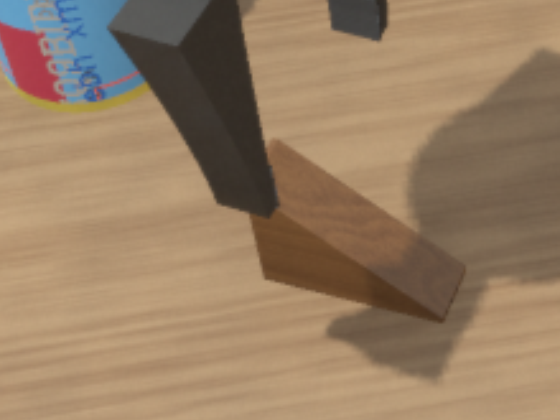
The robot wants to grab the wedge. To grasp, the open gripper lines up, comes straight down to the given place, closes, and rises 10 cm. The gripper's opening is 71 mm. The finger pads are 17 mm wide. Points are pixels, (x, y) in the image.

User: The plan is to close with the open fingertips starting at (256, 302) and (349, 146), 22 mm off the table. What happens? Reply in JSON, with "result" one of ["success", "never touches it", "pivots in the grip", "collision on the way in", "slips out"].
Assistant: {"result": "success"}
